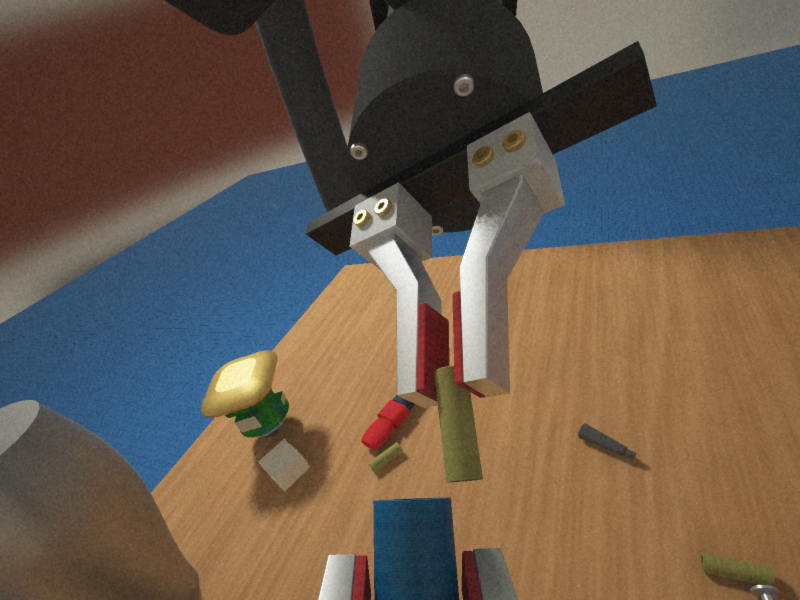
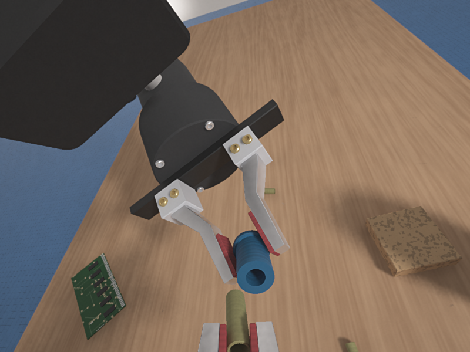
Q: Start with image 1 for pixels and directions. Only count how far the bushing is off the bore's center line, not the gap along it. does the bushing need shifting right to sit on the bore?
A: no

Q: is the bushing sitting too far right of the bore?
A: yes

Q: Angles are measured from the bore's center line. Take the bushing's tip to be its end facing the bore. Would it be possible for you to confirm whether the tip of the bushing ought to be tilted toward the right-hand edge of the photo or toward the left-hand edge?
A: It ought to be tilted toward the left-hand edge.

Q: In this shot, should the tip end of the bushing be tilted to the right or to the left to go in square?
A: It should be tilted to the left.

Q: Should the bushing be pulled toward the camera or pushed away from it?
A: pulled

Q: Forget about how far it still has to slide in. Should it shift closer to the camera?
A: Yes
